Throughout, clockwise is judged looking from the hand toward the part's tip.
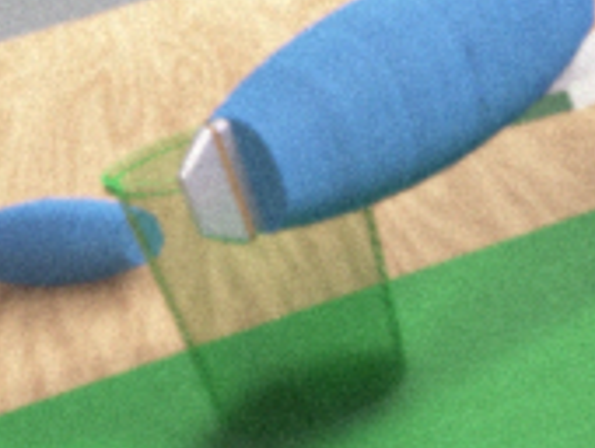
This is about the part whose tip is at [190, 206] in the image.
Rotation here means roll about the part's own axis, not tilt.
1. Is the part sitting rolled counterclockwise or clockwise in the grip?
Counterclockwise
